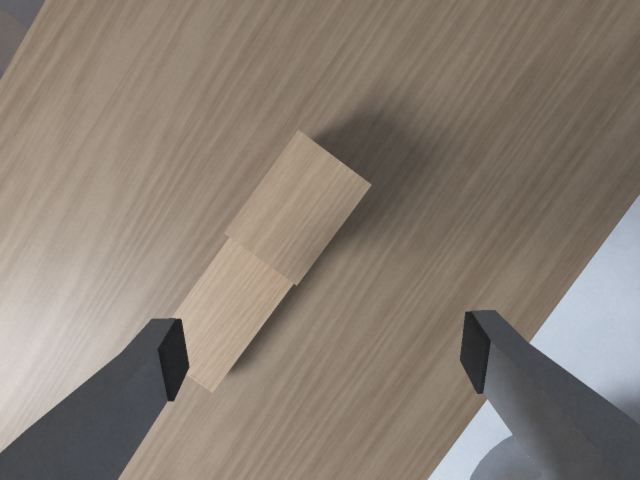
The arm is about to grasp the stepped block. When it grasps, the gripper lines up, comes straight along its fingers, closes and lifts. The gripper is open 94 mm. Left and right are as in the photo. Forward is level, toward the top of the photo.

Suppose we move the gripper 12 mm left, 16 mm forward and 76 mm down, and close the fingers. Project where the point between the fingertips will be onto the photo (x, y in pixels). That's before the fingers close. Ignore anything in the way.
(298, 260)

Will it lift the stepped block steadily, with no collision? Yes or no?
No
